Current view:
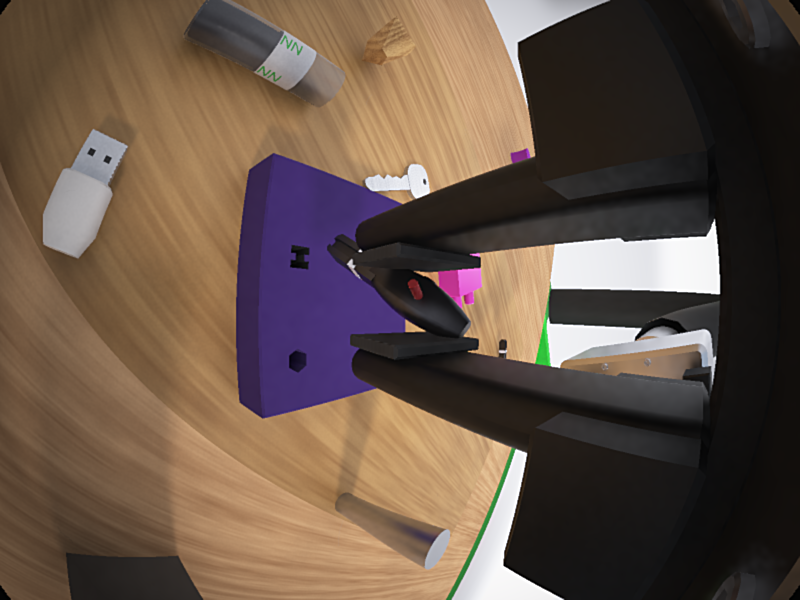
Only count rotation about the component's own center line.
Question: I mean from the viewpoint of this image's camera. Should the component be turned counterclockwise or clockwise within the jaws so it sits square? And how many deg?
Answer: 26 degrees counterclockwise

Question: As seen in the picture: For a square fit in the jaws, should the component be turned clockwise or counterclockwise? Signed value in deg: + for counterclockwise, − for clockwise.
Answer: 26

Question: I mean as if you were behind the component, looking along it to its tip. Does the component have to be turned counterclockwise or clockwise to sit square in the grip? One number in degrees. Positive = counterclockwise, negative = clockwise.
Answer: 26

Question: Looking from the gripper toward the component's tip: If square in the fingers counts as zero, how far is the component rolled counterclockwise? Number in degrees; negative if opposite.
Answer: -26
